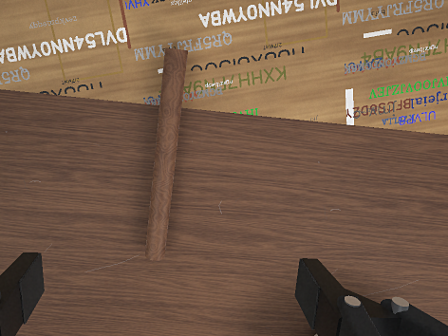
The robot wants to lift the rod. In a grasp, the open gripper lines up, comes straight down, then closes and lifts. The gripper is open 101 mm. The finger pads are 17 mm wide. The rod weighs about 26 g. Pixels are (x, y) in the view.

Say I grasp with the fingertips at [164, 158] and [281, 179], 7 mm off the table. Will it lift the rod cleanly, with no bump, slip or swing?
No.
